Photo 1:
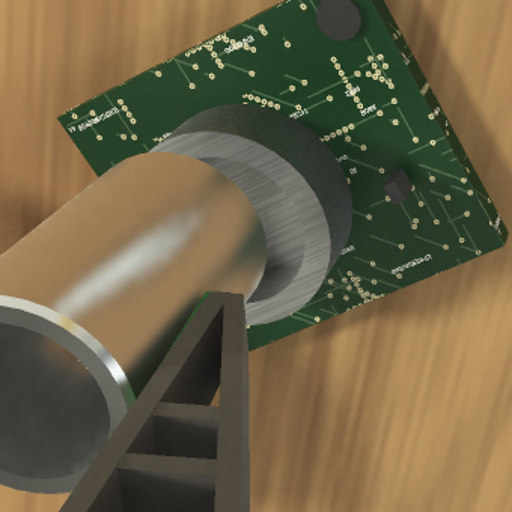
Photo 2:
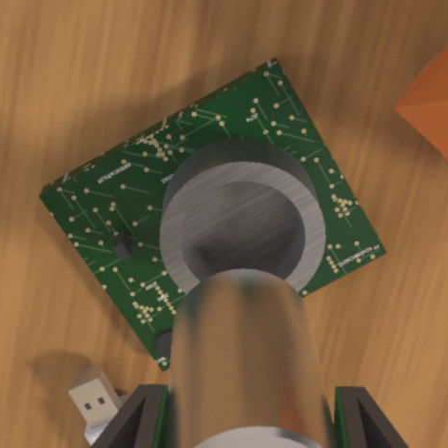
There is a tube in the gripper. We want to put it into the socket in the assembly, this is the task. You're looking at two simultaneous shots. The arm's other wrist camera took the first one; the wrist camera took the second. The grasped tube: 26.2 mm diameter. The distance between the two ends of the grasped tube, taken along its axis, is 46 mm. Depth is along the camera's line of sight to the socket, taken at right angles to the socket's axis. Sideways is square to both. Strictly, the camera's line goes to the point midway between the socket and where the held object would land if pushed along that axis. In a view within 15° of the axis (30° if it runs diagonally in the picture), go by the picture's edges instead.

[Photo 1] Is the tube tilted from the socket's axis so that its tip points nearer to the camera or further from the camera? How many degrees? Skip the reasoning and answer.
0 degrees

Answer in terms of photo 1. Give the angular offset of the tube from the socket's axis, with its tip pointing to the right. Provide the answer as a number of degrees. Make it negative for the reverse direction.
0

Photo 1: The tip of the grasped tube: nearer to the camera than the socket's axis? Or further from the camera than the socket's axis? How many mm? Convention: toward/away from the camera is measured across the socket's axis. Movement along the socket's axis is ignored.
7.3 mm nearer

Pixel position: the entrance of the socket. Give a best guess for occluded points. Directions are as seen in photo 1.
(226, 232)

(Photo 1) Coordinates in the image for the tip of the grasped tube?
(178, 237)

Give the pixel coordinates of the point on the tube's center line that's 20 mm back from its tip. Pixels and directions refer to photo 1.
(118, 299)

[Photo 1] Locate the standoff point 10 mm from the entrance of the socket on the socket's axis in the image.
(204, 258)

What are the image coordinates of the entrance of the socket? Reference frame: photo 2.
(243, 239)

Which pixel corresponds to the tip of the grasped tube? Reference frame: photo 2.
(242, 331)

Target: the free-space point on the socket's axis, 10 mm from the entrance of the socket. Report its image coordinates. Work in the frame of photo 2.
(245, 261)

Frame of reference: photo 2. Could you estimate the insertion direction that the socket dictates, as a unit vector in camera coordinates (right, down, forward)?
[-0.07, -0.29, 0.95]

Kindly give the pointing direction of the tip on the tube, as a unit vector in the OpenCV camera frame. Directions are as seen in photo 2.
[-0.07, -0.29, 0.95]

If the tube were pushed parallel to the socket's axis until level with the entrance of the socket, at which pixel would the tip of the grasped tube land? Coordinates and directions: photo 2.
(237, 276)

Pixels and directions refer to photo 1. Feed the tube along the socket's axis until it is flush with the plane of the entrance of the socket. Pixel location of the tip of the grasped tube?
(229, 184)
